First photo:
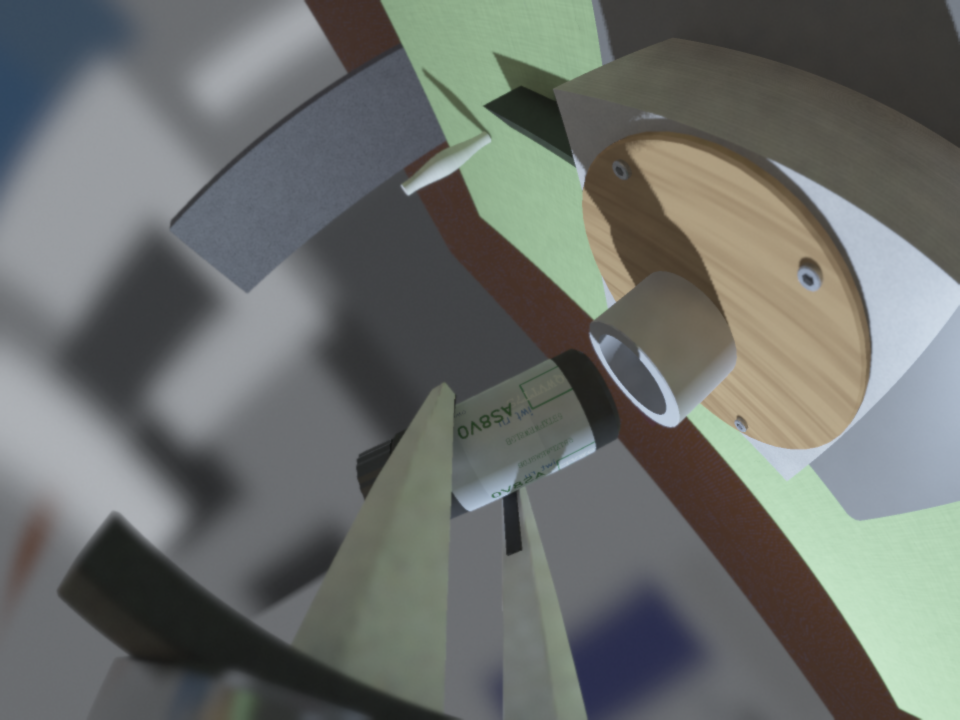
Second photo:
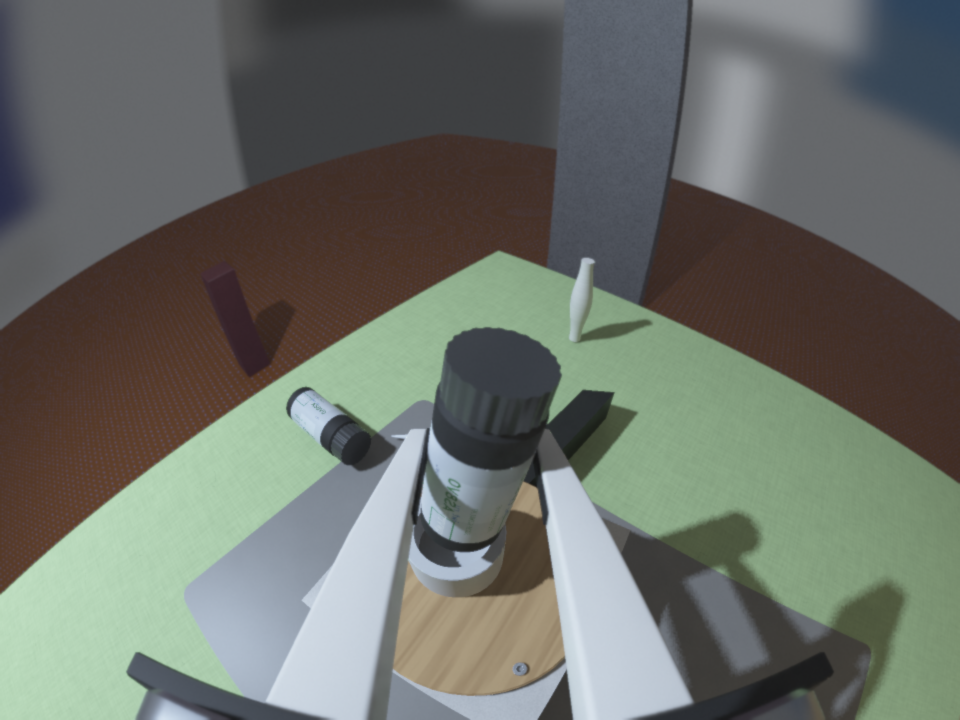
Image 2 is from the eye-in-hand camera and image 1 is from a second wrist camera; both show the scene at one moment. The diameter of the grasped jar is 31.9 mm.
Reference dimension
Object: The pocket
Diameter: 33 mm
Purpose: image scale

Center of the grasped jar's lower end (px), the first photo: (598, 391)
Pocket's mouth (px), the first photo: (631, 375)
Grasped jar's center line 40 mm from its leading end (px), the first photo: (483, 448)
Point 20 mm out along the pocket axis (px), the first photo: (585, 414)
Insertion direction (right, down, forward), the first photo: [0.79, -0.61, 0.02]
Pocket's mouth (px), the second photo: (453, 530)
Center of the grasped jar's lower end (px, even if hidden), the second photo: (461, 518)
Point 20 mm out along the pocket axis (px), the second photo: (450, 509)
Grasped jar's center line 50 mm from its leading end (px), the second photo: (485, 430)
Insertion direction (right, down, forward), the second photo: [0.00, 0.75, 0.66]
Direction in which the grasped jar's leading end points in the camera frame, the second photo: [-0.17, 0.80, 0.57]
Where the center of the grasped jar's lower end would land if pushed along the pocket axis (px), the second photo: (462, 531)
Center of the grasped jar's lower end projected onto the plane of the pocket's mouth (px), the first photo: (627, 366)
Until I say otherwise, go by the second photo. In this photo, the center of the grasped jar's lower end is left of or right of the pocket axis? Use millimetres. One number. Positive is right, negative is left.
3.8
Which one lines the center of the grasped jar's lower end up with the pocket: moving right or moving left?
Left
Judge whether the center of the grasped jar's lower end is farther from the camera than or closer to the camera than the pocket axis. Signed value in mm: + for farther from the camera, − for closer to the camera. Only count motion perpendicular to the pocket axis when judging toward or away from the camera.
-0.7
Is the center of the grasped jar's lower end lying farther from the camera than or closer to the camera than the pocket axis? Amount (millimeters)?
Closer, 0.7 mm
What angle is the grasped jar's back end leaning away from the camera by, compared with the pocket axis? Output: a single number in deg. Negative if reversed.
4
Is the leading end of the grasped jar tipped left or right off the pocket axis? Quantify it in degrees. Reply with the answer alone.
Left, 11 degrees
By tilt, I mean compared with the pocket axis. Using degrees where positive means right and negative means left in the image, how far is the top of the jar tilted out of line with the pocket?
11°
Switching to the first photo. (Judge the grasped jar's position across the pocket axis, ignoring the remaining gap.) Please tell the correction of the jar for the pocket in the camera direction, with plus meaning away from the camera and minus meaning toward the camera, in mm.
+2.4 mm
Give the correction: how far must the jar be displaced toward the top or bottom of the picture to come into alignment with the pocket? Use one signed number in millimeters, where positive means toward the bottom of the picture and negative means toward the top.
+3.0 mm
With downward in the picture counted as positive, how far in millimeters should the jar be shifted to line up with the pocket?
+3.0 mm
